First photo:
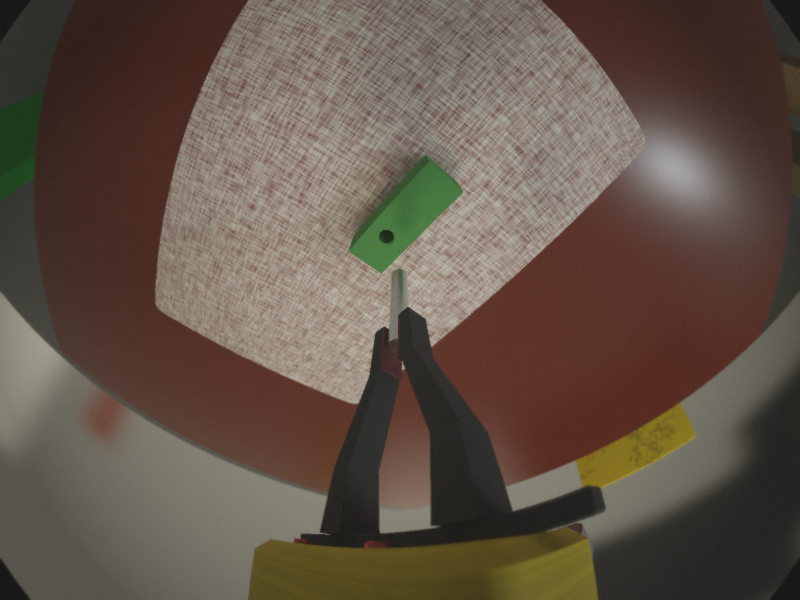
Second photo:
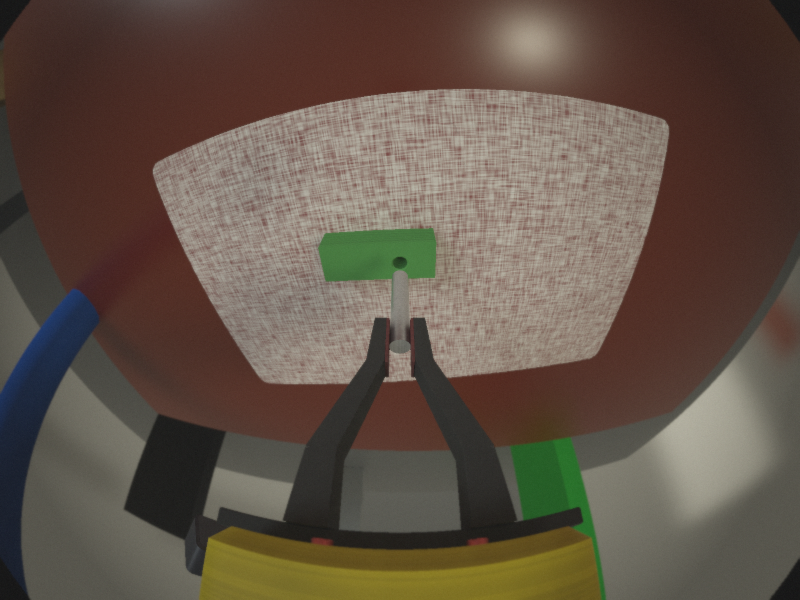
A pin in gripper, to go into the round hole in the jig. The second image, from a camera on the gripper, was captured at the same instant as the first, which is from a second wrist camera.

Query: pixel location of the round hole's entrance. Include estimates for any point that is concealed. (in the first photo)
[386, 237]
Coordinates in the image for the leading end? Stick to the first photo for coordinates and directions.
[399, 275]
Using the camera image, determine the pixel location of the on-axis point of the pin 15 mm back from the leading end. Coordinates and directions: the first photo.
[399, 292]
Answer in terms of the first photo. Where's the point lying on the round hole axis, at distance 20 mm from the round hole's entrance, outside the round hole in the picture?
[384, 253]
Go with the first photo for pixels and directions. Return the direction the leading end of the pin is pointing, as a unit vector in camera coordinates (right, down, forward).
[0.00, -0.64, 0.77]
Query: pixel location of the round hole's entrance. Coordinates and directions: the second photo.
[400, 263]
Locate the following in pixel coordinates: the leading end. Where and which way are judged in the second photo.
[400, 277]
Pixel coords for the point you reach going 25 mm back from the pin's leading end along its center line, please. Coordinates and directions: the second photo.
[400, 307]
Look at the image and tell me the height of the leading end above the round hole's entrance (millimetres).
31.1
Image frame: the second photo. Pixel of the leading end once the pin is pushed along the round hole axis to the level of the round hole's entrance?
[400, 248]
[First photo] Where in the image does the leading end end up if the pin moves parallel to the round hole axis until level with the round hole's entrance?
[399, 247]
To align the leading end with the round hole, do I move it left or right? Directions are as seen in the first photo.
Left
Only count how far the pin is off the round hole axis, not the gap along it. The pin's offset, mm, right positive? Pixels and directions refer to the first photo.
8.6 mm
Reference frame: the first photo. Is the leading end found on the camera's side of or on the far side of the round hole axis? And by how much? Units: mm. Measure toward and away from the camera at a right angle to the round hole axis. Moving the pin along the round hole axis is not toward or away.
7.1 mm to the far side
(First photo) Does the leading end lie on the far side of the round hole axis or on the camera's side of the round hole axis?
Far side
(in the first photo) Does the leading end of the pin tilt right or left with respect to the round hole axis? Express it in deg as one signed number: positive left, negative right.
0
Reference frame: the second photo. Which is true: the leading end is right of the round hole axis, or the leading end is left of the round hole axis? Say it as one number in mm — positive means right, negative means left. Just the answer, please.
0.0
